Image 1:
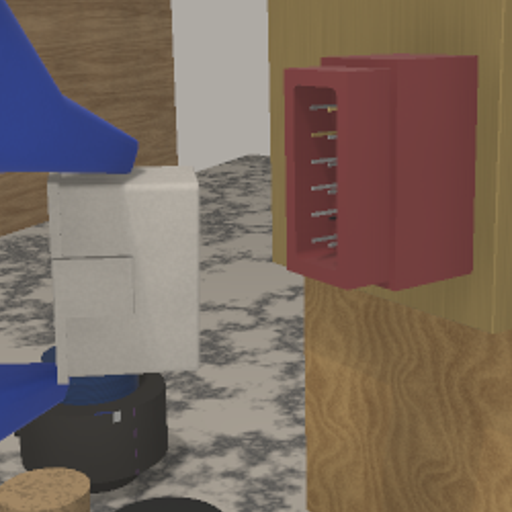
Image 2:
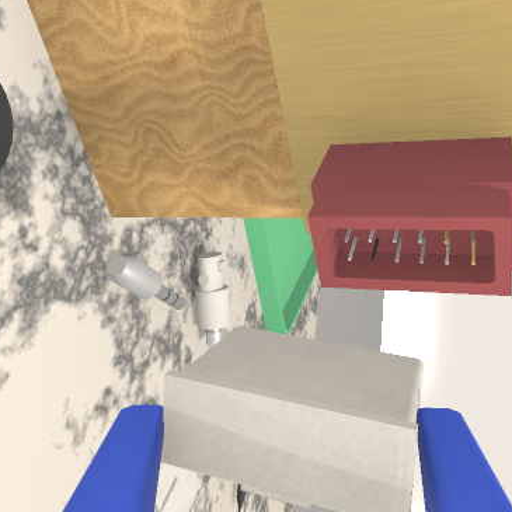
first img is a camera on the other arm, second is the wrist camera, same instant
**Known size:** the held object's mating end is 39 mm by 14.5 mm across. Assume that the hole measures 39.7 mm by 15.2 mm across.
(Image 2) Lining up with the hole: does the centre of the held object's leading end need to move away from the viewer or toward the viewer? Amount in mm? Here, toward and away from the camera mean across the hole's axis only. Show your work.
Image 2: leading end at (322, 375), hole at (407, 255)
Image 1: leading end at (196, 268), hole at (315, 177)
Let g be the gap along the axis, d the offset away from image 2's camera, and s the offset to the right in image 2
s ≈ -12.1 mm
In image 2 it looks 26.8 mm out along the axis: 0.61 g + 0.79 d + 0.06 s = 26.8
In image 1 it looks 25.9 mm out along the axis: 0.8 g - 0.54 d - 0.28 s = 25.9
Solving: g = 34.0 mm, d = 8.6 mm
So: 8.6 mm toward
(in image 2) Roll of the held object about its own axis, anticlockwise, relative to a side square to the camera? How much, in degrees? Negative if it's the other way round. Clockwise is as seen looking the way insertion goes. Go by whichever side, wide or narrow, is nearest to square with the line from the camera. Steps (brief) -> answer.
Across its leading end, its midline runs from (233, 357) to (421, 395)
Square to the camera, that would run from (244, 320) to (407, 435)
So it's rolled about 26° anticlockwise
So: 26
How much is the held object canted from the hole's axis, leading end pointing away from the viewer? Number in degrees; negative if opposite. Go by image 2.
26
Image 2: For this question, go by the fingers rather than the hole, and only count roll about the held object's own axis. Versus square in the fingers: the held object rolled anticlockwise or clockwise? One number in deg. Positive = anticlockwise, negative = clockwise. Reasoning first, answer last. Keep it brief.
Across its leading end, its midline runs from (233, 357) to (421, 395)
Square in the fingers, that would run from (233, 363) to (421, 389)
So it's rolled about 4° clockwise
So: -4
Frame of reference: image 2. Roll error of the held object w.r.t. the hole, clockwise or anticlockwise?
Clockwise
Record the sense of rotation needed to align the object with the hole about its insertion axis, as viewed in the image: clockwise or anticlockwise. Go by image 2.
anticlockwise
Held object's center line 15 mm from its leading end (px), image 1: (120, 271)
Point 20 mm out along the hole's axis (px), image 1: (239, 187)
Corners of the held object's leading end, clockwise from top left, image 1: (193, 164), (199, 183), (199, 372), (193, 342)
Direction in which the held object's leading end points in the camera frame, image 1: [0.98, -0.03, 0.17]
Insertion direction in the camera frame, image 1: [0.81, -0.15, 0.57]
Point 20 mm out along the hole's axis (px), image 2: (398, 313)
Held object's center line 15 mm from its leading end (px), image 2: (301, 409)
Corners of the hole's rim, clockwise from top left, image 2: (323, 228), (495, 230), (495, 283), (332, 277)
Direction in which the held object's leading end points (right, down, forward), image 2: [0.30, -0.05, 0.95]
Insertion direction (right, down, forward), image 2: [0.28, -0.49, 0.83]
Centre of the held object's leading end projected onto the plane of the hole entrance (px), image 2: (352, 269)
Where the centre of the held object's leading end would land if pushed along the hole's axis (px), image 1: (329, 243)
